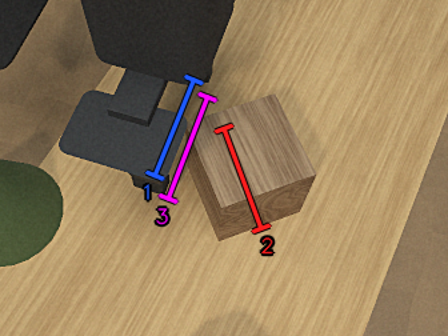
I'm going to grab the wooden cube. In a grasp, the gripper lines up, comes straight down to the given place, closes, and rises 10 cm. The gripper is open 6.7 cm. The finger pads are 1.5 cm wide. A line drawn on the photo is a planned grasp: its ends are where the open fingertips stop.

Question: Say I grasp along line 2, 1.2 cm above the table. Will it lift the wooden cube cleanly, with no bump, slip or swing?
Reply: Yes
